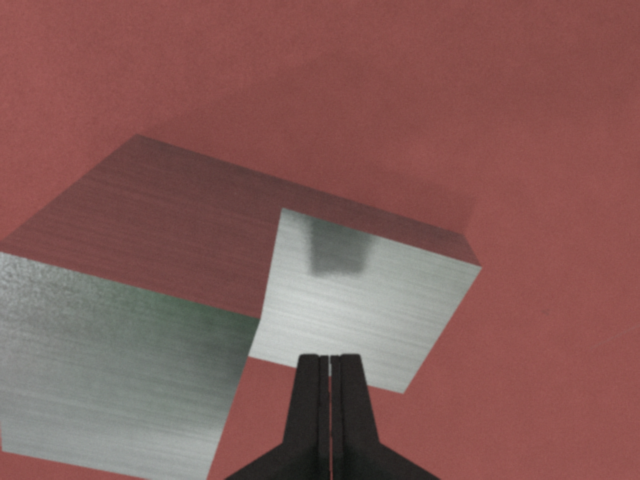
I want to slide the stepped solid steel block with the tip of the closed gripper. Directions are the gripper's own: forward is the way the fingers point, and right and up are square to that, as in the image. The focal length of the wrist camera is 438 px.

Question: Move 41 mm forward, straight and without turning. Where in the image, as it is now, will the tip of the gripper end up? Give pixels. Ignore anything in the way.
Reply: (328, 275)

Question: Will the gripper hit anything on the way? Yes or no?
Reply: Yes
